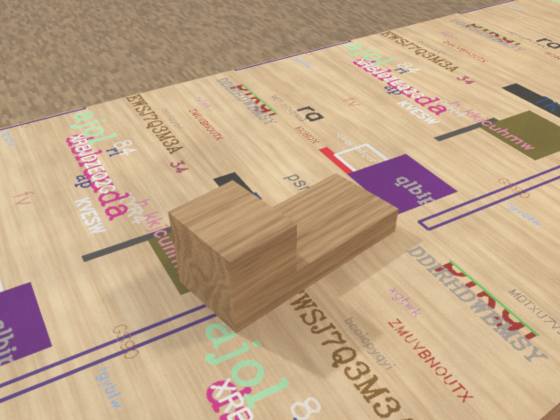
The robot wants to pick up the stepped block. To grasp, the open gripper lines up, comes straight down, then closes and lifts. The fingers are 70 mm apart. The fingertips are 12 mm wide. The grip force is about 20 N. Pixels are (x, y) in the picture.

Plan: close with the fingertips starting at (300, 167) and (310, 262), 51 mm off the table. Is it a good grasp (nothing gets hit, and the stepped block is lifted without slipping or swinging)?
No
